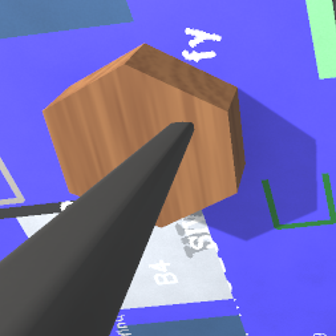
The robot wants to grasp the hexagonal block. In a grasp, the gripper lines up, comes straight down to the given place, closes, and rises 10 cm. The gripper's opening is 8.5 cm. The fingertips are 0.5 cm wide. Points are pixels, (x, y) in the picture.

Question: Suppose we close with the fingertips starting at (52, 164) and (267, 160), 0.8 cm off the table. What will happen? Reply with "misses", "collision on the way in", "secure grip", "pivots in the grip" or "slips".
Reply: secure grip
